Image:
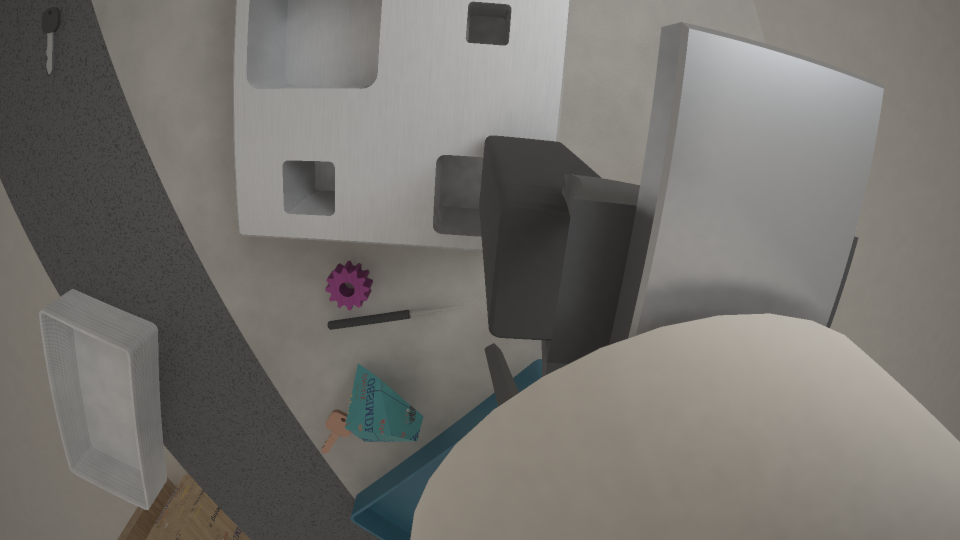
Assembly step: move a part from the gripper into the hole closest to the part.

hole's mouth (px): [475, 197]
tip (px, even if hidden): [521, 176]
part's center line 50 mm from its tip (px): [534, 204]
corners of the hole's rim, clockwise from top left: [436, 154], [519, 160], [512, 238], [432, 233]
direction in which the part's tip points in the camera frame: [-0.02, -0.39, 0.92]
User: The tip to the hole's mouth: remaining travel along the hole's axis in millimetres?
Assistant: Unclear when looking along the axis: about 0 to 13 mm. A side view would settle it.
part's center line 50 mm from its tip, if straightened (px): [531, 201]
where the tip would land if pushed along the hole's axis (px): [520, 176]
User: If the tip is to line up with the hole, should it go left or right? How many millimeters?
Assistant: left, 23 mm
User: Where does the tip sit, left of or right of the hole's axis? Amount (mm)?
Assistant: right, 23 mm
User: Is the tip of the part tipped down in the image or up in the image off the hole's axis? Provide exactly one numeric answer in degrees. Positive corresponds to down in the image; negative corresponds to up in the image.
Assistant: -1.3
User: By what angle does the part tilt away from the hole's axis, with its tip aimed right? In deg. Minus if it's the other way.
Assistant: -1.0
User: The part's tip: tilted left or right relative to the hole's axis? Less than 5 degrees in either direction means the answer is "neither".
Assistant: neither
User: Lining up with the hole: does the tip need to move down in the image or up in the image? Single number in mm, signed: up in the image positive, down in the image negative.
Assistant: -11
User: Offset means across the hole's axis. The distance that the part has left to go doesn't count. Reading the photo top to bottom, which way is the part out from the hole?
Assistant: Toward the top
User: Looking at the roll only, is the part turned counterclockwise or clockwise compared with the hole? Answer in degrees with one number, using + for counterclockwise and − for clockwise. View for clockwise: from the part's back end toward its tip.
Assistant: -0.7
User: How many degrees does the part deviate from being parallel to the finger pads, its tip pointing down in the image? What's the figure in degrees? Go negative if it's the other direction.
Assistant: -1.6
